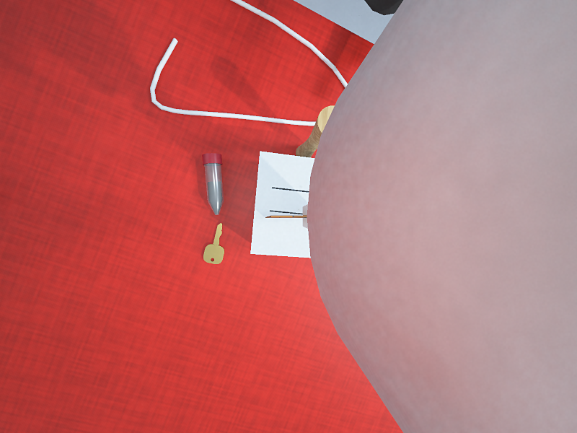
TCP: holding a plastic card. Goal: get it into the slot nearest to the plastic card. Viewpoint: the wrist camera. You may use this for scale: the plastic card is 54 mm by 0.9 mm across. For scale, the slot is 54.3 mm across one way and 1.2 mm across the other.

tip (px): [294, 217]
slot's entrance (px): [298, 213]
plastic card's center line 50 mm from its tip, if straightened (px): [306, 222]
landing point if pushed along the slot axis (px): [294, 217]
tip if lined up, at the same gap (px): [298, 213]
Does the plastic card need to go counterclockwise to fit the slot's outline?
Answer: No
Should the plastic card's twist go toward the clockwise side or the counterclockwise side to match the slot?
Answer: clockwise
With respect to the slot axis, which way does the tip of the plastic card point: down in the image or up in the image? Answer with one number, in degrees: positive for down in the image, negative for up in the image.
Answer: 4
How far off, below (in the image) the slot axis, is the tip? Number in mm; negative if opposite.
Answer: 4
